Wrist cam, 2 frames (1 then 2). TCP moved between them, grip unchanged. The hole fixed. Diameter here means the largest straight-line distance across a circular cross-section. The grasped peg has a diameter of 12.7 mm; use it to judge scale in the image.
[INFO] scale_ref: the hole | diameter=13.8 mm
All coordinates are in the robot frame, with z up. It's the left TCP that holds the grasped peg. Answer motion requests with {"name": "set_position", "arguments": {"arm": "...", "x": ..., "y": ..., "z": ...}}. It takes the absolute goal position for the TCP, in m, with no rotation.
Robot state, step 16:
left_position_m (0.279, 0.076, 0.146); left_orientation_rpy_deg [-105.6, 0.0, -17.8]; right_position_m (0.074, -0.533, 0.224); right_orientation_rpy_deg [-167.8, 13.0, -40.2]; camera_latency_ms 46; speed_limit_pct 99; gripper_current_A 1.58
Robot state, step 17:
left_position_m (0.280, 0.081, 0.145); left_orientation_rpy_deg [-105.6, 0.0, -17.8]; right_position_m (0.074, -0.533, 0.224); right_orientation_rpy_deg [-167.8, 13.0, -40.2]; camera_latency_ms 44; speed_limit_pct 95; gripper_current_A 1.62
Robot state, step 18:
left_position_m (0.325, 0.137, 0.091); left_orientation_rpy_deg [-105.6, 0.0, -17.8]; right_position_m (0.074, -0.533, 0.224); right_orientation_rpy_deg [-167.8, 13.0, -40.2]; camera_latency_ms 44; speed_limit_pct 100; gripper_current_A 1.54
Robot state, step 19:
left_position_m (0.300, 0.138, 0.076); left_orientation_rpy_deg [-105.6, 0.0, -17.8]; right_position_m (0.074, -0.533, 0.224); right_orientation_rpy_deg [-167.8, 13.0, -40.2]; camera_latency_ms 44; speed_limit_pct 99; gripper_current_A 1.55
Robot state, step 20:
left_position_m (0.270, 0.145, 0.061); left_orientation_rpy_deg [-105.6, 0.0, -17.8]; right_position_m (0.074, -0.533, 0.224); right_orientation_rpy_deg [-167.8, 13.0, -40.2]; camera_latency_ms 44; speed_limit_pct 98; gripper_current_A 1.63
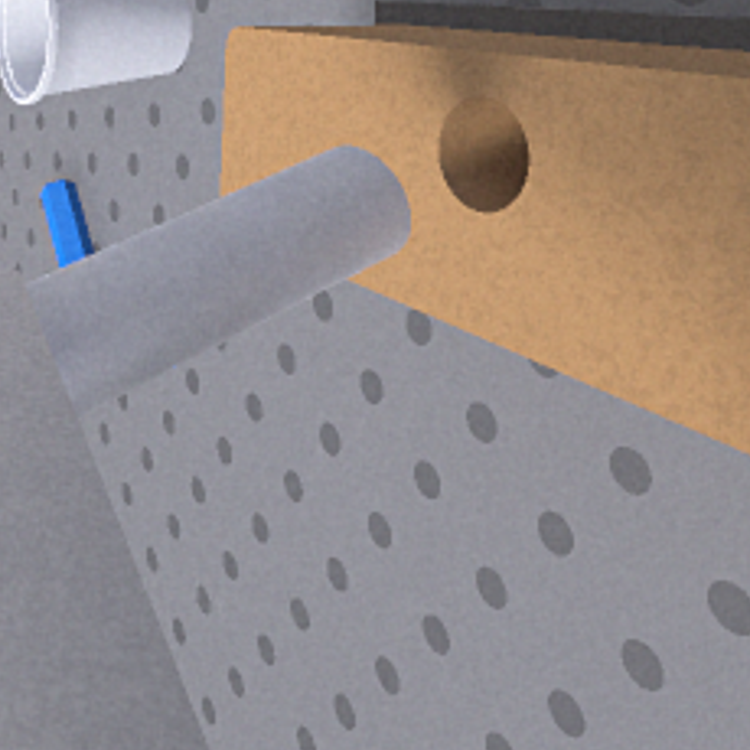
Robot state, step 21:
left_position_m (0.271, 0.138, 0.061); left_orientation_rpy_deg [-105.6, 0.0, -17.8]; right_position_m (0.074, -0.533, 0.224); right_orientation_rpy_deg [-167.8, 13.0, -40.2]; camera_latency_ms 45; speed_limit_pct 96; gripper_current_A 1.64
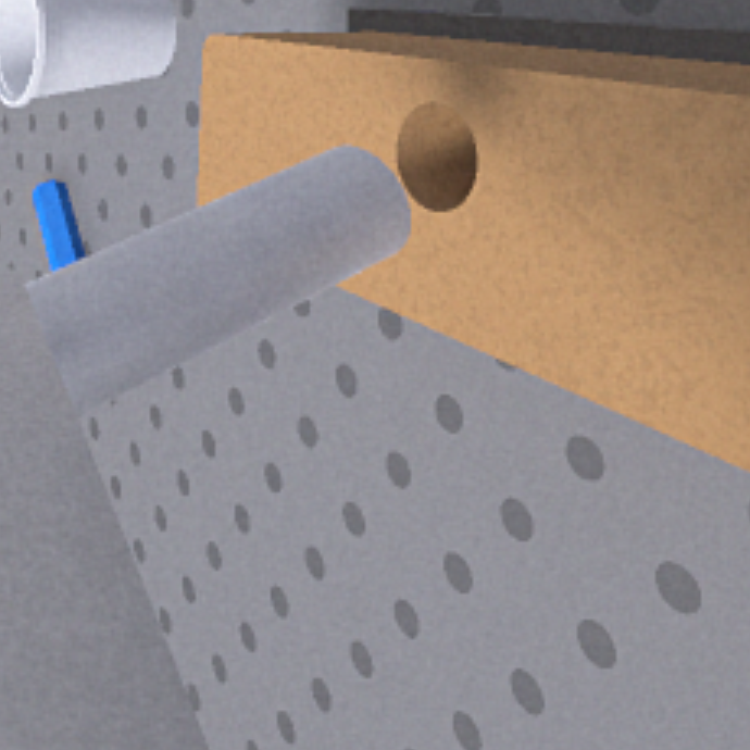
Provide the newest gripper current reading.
1.64 A
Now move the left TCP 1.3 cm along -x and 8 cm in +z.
{"name": "set_position", "arguments": {"arm": "left", "x": 0.258, "y": 0.138, "z": 0.141}}
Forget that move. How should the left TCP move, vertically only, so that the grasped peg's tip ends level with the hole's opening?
{"name": "set_position", "arguments": {"arm": "left", "x": 0.271, "y": 0.138, "z": 0.039}}
